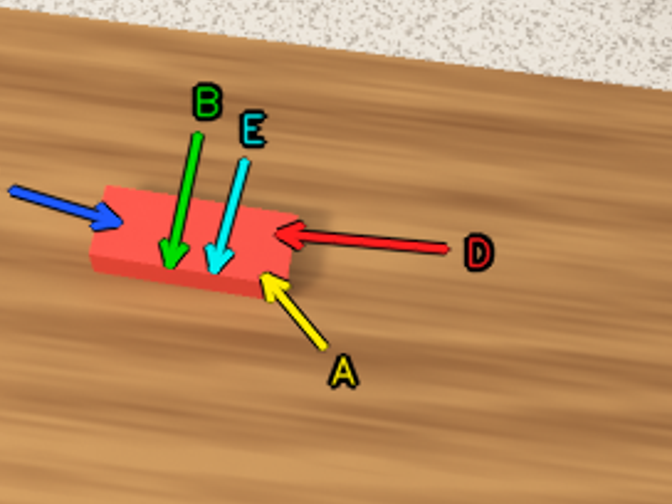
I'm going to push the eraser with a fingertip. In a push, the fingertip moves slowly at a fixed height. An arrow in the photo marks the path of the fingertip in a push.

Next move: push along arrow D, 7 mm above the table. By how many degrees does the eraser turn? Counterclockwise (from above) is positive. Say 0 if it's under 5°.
0
